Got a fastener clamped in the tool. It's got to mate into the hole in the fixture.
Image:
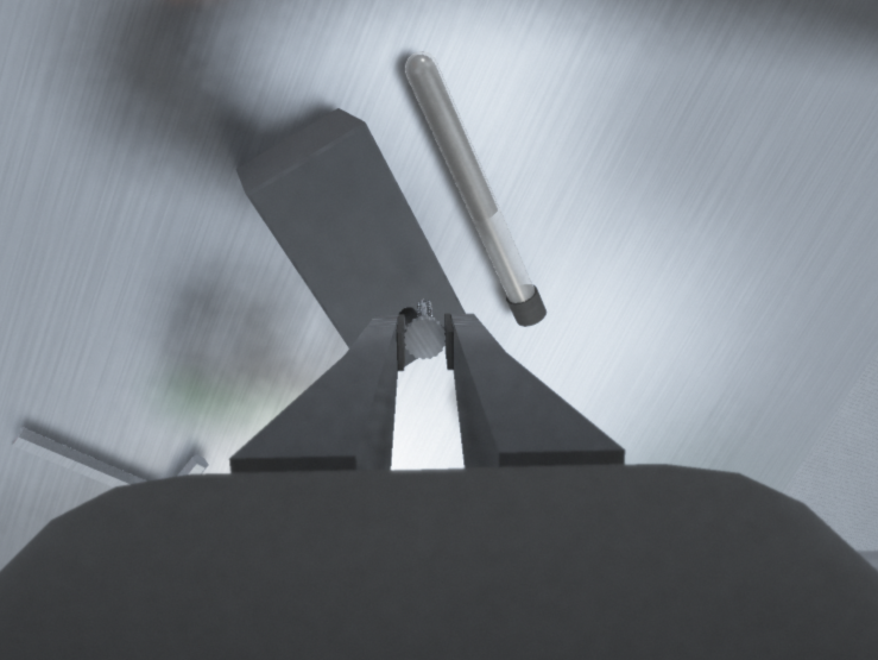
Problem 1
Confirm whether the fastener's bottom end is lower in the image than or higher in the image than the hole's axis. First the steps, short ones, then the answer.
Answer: Leading end at (424, 305), hole at (408, 316)
Gap along the axis ≈ 6.9 mm
Pushed straight in, it lands at (416, 296)
Its miss has a component of 18.8 px up in the image
Scale that way ≈ 3.26 px/mm
Offset = 18.8 / 3.26 = 5.8 mm
Answer: higher

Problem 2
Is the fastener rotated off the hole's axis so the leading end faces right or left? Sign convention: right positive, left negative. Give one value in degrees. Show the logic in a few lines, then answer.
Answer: Leading end at (424, 305)
30 mm back along its center line: (424, 336)
If it were straight, that would be at (466, 354)
The difference has a component of 39.3 px left
At about 4.13 px/mm, that's 39.3 / 4.13 = 9.5 mm
Its back end leans asin(9.5 / 30) = 18° that way, so its leading end points right
Answer: 18

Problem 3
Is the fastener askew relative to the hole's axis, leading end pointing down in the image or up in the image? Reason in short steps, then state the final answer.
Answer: Leading end at (424, 305)
30 mm back along its center line: (424, 336)
If it were straight, that would be at (466, 354)
The difference has a component of 20.1 px up in the image
At about 3.9 px/mm, that's 20.1 / 3.9 = 5.2 mm
Its back end leans asin(5.2 / 30) = 10° that way, so its leading end points down in the image
Answer: down

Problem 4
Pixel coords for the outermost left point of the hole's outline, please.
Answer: (398, 317)

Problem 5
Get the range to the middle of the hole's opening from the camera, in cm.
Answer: 18.3 cm
